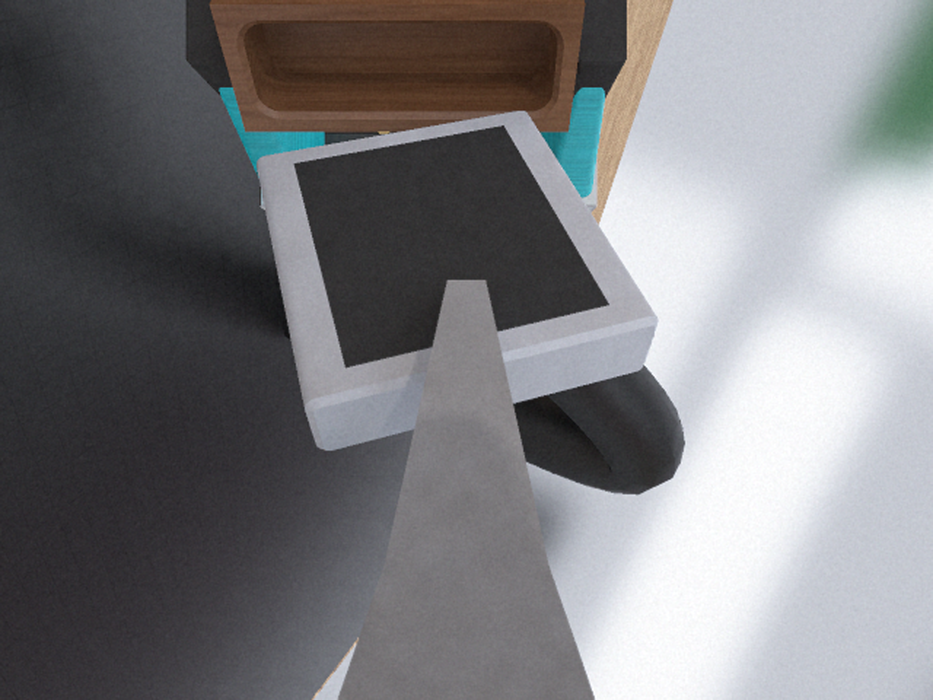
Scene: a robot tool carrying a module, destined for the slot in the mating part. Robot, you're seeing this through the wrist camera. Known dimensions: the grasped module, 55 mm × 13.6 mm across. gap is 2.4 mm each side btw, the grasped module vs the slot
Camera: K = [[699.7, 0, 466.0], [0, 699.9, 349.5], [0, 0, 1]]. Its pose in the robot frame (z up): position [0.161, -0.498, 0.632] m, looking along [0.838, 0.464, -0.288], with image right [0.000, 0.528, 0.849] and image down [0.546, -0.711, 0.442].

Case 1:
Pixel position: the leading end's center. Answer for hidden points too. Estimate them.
(398, 158)
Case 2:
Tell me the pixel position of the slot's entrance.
(402, 72)
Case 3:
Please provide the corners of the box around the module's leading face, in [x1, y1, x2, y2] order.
[260, 111, 522, 205]
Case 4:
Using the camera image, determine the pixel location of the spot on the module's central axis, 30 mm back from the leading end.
(438, 256)
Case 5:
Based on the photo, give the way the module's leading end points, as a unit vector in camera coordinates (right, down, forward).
[-0.30, -0.75, 0.60]
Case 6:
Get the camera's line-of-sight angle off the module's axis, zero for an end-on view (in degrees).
37.2°
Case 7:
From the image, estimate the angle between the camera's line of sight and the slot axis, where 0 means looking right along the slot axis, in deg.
29.8°
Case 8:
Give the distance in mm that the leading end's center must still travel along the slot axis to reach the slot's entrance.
8.0 mm
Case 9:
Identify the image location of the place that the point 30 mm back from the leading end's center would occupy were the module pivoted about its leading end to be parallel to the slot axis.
(387, 261)
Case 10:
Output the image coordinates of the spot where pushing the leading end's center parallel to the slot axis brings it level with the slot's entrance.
(400, 135)
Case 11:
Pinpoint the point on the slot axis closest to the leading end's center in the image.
(400, 95)
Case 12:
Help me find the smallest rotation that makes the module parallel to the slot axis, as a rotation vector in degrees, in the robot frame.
[17, -2, 1]
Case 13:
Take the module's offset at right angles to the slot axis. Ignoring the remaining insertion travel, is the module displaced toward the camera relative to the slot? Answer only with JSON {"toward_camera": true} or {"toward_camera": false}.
{"toward_camera": false}
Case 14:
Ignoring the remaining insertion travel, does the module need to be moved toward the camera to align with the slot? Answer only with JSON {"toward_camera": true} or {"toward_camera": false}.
{"toward_camera": true}
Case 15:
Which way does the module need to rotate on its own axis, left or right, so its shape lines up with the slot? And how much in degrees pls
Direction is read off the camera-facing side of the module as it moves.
0.0°
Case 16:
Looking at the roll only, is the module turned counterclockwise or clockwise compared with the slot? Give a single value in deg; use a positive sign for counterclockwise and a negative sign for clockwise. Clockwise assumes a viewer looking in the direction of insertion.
0.0
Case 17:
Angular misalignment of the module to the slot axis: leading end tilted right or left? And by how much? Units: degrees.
Left, 17.0°
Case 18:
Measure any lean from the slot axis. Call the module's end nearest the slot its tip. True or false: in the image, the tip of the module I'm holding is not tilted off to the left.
False
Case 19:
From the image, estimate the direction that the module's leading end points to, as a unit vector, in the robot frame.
[0.09, 0.65, -0.75]
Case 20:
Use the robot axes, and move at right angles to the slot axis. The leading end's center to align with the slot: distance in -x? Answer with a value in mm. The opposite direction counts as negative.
14.0
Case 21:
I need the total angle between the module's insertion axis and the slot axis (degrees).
17.2°
